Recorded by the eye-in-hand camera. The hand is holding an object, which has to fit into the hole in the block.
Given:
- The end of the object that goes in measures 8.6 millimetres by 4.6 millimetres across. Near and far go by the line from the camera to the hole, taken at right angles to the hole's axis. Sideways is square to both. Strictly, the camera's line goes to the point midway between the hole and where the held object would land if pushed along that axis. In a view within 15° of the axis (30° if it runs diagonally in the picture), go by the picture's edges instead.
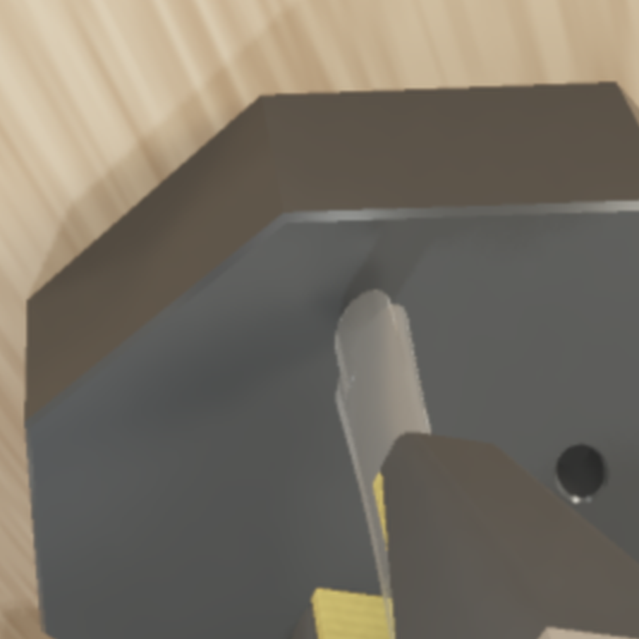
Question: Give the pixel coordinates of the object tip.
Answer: x=361, y=323
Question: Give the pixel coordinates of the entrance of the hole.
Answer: x=581, y=474
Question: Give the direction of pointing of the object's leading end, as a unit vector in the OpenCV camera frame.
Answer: [0.00, -0.73, 0.68]
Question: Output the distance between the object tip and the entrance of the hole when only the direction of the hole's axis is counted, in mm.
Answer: 2
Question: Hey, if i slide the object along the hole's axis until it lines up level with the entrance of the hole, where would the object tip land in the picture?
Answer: x=358, y=308
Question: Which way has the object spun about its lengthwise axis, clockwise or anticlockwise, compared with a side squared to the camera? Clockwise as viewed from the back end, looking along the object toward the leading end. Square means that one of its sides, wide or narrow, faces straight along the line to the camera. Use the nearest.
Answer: Clockwise
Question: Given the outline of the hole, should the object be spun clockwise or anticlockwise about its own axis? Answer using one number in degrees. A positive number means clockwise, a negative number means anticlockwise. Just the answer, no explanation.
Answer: -36
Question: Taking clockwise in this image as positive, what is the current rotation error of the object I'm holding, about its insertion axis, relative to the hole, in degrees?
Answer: +36°
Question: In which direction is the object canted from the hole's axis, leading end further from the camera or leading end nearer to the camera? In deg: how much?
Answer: 0 degrees
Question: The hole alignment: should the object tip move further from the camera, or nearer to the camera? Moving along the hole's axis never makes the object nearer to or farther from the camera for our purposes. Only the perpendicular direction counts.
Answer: Further
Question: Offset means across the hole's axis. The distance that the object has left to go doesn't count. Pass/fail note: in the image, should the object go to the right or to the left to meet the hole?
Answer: To the right
